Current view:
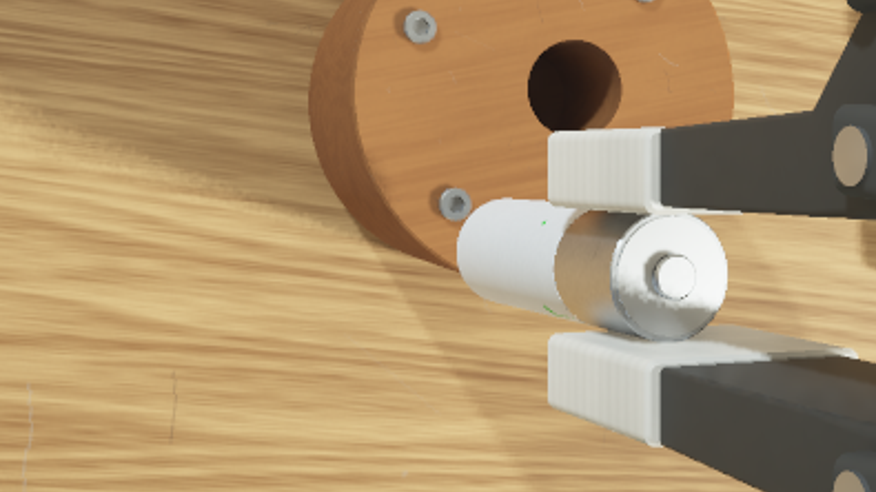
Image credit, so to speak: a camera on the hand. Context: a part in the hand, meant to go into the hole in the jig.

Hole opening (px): (575, 88)
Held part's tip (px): (504, 250)
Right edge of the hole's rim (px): (621, 89)
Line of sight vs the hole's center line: 17°
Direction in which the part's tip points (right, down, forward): [-0.40, 0.00, 0.92]
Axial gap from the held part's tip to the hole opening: 17.9 mm
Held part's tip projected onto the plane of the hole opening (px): (475, 243)
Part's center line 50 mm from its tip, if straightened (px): (619, 279)
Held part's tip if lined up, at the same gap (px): (611, 83)

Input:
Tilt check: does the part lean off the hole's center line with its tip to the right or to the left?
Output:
Left

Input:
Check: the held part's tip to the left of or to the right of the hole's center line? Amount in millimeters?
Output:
Left, 15.4 mm

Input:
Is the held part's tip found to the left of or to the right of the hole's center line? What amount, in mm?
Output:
Left, 15.4 mm

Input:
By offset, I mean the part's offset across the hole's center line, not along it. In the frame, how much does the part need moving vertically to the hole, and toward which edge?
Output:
23.1 mm, toward the top edge

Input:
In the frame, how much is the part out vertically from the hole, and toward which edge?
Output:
23.1 mm, toward the bottom edge

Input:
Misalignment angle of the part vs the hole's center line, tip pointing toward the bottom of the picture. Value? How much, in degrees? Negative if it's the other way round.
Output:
0
